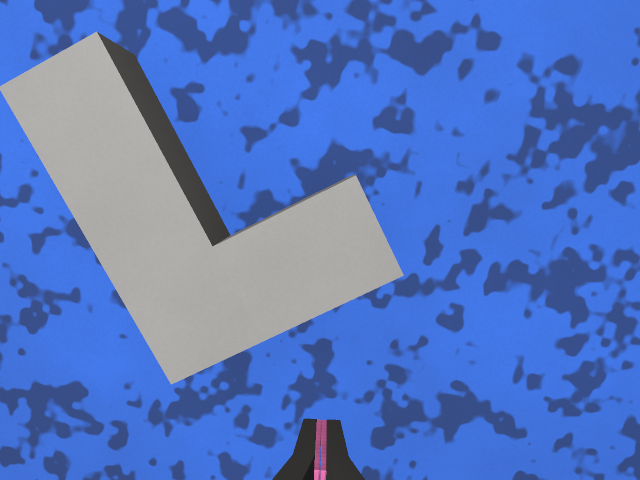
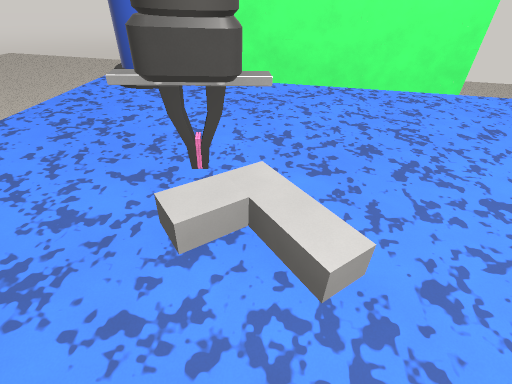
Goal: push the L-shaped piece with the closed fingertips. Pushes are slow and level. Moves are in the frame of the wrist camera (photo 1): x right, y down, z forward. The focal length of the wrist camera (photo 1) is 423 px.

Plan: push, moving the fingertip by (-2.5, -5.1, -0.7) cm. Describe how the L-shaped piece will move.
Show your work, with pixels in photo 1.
The push goes from (321, 434) to (240, 278).
In photo 1, it goes mostly up.
The center of mass is at (203, 227). Projected to the push's height, it's at (208, 225).
The push's line passes through the center of mass.
Pushing up, through the center of mass, slides it with almost no turn.
Answer: It slides along with almost no turn.

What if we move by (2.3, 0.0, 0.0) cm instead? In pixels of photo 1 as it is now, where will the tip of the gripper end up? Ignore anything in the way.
(393, 434)

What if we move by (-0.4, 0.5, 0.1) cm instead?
(308, 448)

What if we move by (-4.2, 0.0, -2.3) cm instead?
(164, 473)

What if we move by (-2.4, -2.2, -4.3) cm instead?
(214, 423)
